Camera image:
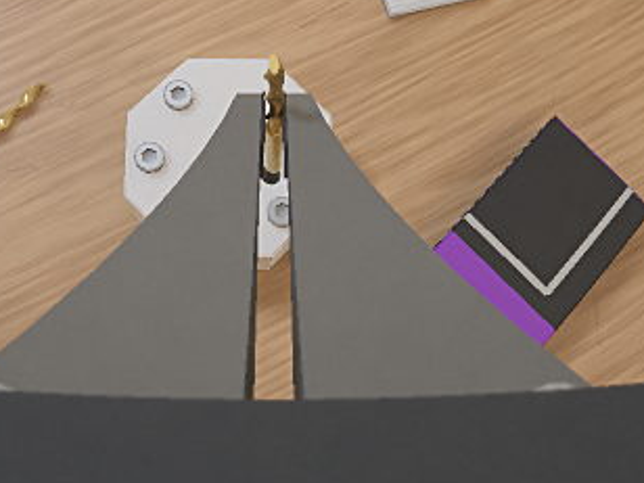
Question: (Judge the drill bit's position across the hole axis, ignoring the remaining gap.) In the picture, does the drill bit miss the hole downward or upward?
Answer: It misses downward in the picture.
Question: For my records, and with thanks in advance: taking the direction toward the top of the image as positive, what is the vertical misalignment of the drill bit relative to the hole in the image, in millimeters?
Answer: -2.8 mm
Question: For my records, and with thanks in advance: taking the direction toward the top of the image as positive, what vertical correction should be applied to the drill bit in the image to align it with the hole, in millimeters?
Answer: +2.8 mm
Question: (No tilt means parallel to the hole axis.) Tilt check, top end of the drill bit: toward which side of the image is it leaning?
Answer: Left
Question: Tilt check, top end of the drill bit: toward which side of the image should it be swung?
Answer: Right
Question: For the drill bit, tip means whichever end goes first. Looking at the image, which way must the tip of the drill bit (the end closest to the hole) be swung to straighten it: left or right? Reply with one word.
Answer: left
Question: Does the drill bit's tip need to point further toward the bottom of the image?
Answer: No
